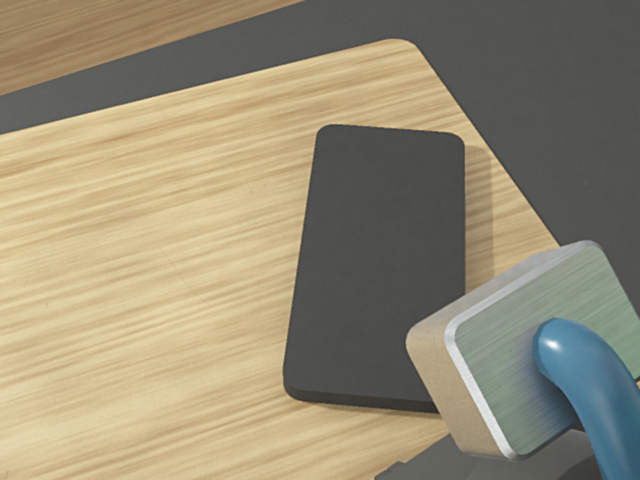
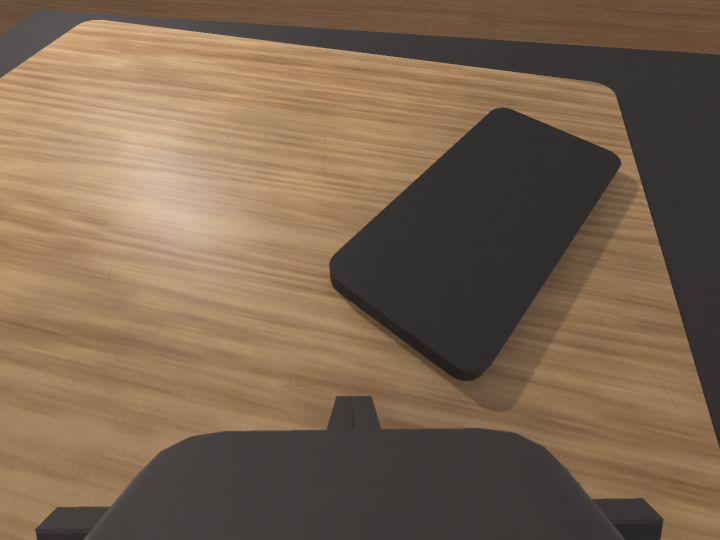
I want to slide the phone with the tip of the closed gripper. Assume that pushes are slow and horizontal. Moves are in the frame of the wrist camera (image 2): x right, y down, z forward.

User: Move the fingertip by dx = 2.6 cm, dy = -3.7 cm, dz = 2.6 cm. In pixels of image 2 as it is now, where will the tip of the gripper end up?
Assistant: (420, 292)

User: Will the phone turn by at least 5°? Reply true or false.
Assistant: false
